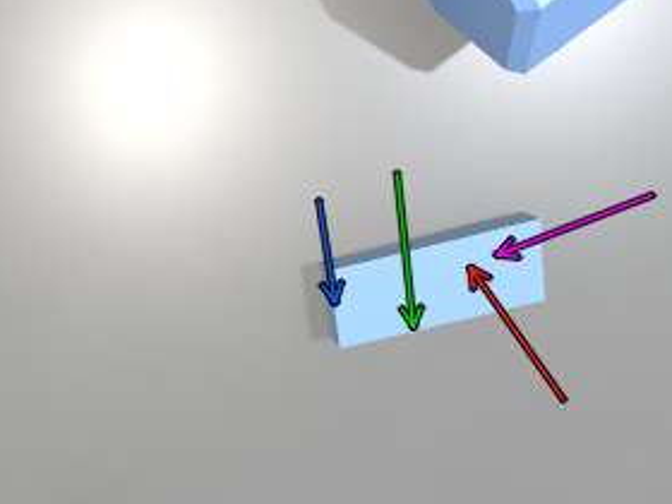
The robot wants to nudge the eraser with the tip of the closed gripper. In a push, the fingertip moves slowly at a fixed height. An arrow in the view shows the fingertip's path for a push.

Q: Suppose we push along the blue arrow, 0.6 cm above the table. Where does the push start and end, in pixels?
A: From (318, 200) to (334, 302)

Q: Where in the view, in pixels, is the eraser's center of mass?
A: (430, 280)

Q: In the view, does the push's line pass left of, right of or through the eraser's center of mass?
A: Left of it

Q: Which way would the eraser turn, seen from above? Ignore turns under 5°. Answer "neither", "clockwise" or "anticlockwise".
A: anticlockwise
